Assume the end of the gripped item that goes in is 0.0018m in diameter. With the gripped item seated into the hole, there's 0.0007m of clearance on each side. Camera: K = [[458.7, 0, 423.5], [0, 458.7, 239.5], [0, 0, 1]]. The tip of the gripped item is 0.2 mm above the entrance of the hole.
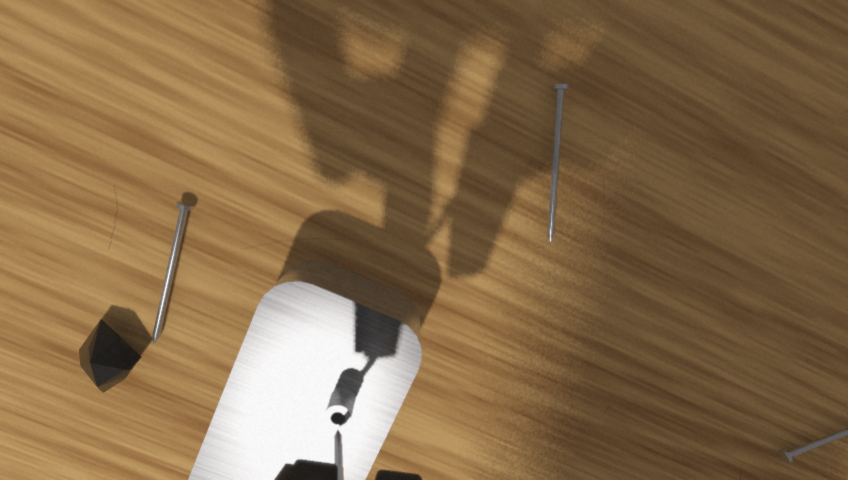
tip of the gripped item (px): (337, 429)
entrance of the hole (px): (337, 418)
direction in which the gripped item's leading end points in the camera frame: [-0.20, -0.19, 0.96]
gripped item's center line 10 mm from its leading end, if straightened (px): (329, 460)
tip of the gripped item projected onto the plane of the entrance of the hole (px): (337, 428)

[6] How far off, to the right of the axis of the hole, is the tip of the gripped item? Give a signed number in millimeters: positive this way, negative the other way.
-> 0.6

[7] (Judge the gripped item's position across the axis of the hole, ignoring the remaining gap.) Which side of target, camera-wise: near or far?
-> Far.

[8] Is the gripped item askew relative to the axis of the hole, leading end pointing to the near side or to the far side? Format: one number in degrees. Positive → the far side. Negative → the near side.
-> 3

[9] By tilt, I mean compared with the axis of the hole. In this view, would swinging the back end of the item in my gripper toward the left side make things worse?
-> No

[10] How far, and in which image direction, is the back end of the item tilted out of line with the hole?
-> 9° to the right
